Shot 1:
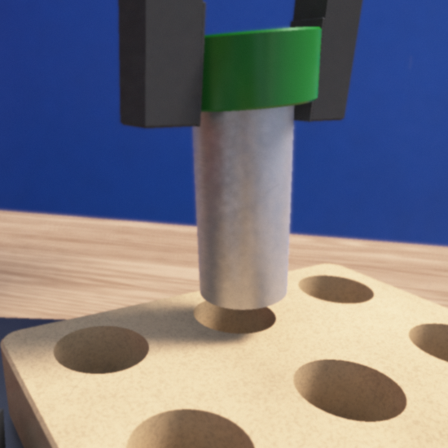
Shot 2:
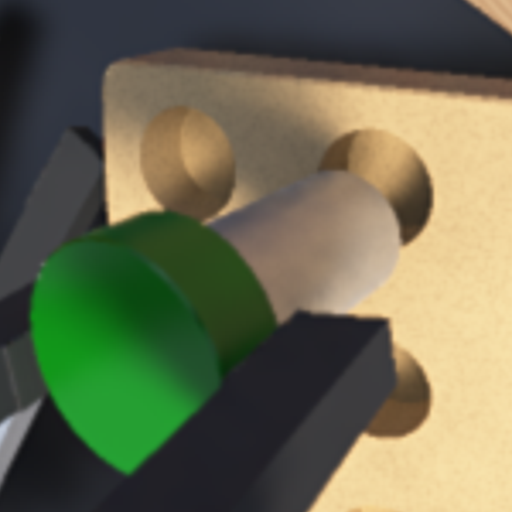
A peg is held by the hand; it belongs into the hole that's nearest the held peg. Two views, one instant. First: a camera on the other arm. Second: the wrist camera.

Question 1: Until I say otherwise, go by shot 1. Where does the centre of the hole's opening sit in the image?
x=234, y=314
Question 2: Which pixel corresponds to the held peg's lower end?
x=242, y=289
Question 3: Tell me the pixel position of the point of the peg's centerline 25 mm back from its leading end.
x=242, y=206
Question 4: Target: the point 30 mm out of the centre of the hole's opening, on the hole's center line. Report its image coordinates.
x=242, y=221
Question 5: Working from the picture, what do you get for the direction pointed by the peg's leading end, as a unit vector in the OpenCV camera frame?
[0.07, 0.90, 0.43]
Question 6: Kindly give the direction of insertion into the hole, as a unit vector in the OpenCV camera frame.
[-0.02, 0.92, 0.39]
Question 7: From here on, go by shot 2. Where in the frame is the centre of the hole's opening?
x=373, y=191
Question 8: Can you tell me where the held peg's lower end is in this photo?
x=342, y=233
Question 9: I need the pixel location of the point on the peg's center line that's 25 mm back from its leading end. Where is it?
x=275, y=273
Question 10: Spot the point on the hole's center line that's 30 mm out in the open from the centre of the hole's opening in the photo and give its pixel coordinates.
x=314, y=235
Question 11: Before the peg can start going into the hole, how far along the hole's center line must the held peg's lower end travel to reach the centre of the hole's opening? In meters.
0.0113 m
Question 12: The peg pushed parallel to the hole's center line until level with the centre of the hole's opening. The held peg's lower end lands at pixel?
x=362, y=217
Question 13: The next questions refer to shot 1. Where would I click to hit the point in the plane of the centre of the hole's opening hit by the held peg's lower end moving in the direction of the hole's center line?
x=239, y=323
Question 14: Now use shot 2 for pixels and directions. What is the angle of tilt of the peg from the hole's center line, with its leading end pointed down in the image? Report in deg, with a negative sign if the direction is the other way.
1
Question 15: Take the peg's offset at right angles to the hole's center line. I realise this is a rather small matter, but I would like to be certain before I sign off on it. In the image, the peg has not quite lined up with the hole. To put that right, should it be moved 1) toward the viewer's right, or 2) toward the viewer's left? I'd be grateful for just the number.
1
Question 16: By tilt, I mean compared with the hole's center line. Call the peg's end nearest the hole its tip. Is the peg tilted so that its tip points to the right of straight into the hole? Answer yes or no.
yes
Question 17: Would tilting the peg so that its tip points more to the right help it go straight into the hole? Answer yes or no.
no
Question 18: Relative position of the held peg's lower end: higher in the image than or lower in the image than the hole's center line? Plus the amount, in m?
0.0056 m lower
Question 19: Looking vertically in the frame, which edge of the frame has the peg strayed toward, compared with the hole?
The bottom edge
